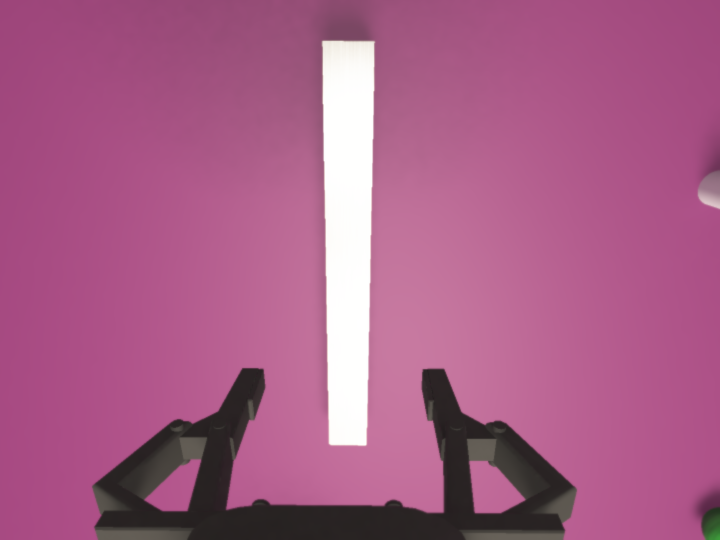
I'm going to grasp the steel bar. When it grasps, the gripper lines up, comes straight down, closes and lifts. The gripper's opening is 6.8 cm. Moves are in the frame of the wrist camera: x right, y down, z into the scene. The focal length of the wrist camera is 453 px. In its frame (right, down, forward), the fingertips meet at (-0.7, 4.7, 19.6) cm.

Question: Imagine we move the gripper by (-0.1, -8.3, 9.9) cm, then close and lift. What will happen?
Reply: It swings in the fingers, since they grip too far from its center of mass.
